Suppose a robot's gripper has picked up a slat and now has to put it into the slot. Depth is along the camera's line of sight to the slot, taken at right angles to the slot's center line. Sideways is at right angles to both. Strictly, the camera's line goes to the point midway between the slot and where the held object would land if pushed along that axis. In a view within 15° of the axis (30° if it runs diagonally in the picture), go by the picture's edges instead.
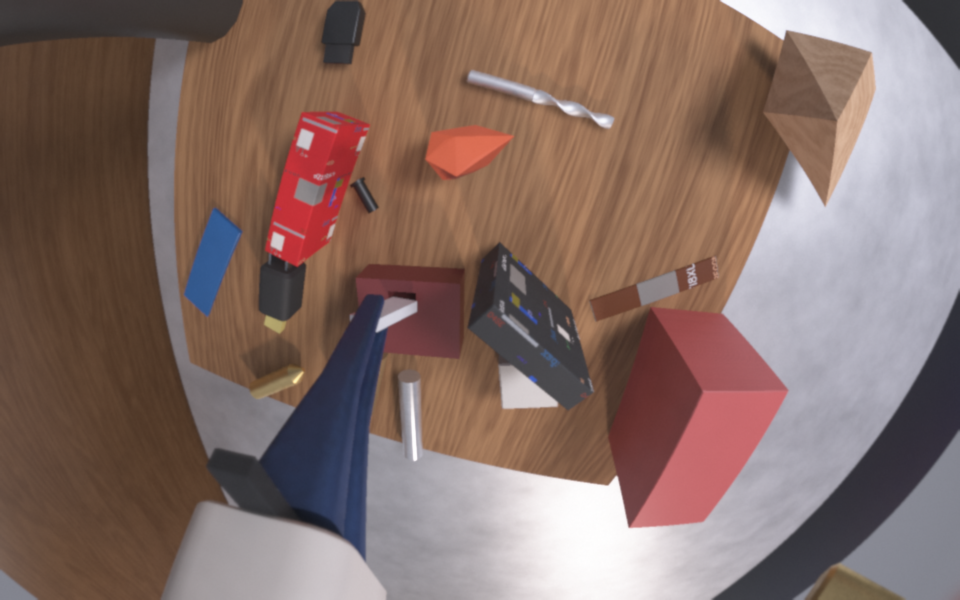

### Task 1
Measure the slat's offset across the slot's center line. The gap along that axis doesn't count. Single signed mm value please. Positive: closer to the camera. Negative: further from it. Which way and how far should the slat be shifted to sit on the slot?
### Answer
1
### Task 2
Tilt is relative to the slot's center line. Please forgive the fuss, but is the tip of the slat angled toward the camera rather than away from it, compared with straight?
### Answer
No
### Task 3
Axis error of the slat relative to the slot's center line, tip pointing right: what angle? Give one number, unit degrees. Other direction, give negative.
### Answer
19
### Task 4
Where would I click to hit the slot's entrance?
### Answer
(402, 297)
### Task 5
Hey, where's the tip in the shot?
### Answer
(404, 304)
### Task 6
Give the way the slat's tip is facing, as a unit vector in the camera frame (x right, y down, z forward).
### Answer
[0.33, -0.20, 0.92]
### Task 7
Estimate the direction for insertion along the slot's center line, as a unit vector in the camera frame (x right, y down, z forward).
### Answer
[0.08, -0.42, 0.90]
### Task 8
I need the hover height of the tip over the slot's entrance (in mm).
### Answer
3 mm
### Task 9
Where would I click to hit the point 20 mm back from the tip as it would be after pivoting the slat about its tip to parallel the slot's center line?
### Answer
(395, 320)
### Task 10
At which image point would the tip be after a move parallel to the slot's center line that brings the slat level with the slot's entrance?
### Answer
(406, 301)
